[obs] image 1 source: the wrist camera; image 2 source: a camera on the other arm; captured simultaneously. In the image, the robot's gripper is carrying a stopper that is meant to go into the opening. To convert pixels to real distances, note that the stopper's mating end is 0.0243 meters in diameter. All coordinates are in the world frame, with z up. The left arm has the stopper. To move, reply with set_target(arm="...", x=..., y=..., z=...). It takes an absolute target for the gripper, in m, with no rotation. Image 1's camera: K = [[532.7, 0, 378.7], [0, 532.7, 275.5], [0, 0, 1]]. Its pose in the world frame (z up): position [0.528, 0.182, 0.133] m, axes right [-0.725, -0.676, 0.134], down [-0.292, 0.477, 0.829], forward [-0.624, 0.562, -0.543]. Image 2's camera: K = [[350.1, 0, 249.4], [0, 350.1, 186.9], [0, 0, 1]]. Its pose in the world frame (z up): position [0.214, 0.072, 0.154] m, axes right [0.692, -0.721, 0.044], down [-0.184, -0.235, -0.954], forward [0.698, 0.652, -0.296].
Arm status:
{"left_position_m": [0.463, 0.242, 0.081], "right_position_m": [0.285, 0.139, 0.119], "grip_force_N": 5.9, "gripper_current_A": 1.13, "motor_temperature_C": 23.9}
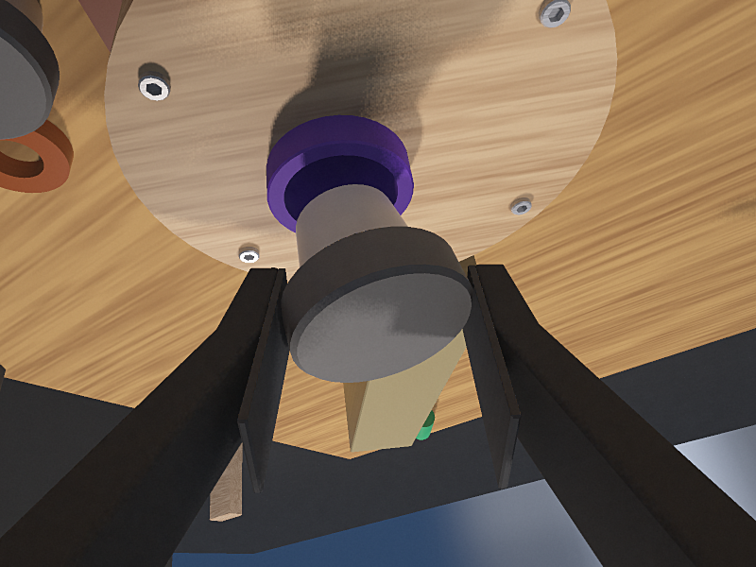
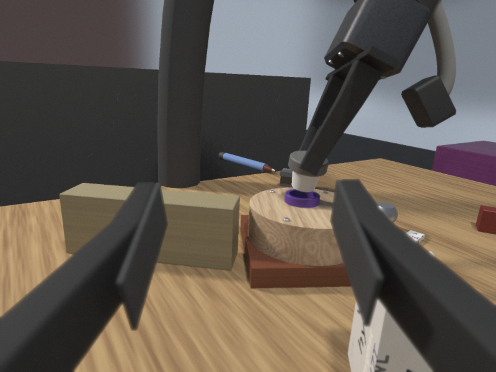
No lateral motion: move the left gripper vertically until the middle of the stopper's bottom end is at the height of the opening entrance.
set_target(arm="left", x=0.463, y=0.242, z=0.074)
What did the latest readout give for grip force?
5.9 N
